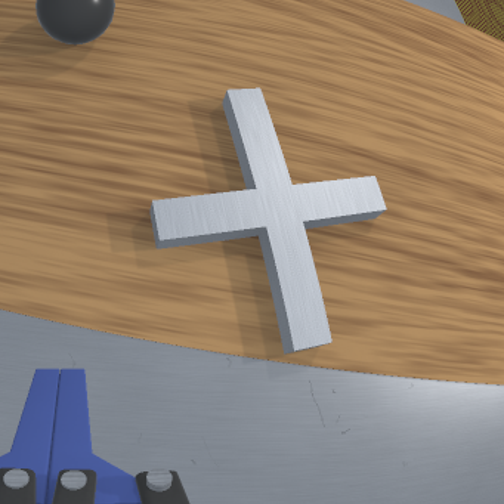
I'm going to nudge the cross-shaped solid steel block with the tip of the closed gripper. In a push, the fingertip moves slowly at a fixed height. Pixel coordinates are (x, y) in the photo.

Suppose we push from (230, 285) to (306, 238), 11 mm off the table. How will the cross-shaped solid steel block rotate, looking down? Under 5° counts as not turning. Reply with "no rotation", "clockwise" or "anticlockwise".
anticlockwise
